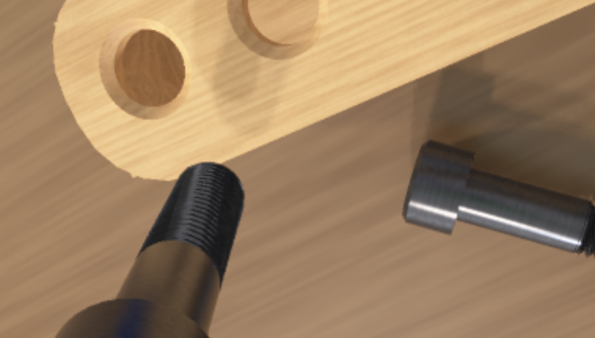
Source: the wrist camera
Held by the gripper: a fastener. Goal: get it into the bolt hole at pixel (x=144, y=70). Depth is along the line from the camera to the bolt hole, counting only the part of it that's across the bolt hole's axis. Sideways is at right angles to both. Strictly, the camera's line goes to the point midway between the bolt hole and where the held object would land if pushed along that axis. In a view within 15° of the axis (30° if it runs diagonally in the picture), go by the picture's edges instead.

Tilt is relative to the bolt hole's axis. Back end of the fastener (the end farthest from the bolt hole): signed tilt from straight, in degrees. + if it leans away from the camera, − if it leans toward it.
-10°

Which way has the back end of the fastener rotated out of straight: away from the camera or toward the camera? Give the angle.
Toward the camera, 10°

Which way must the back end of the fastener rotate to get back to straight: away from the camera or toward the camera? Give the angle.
Away from the camera, 10°

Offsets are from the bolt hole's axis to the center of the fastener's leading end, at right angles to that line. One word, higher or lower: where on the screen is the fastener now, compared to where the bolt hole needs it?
lower

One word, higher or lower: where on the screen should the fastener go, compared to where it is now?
higher

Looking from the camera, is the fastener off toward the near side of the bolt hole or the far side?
Near side

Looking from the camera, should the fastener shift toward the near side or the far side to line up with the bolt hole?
Far side

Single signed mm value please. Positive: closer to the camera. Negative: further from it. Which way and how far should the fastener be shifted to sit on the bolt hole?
-4.7

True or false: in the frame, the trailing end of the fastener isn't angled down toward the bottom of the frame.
False
